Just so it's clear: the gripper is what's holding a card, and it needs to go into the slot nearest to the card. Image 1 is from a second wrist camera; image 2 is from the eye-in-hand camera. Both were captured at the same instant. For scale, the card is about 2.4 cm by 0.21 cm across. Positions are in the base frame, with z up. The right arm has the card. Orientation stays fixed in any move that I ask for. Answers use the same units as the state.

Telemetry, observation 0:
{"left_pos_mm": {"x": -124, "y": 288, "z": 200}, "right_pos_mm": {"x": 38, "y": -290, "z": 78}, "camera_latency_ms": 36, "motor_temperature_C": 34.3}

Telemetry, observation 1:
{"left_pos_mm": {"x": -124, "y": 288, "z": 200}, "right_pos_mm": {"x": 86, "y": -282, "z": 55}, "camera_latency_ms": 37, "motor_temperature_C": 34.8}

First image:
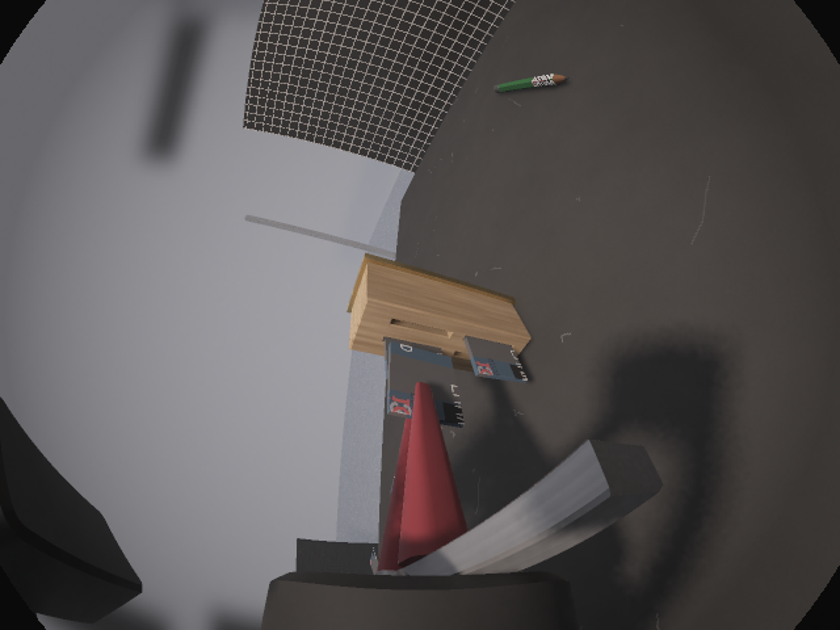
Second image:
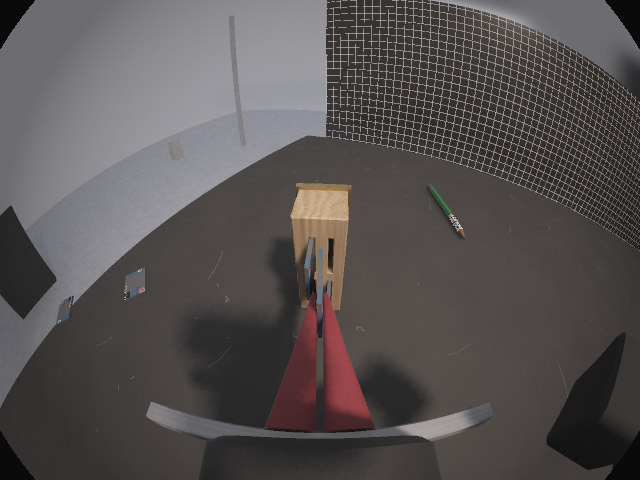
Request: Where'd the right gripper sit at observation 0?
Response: {"x": 38, "y": -290, "z": 78}
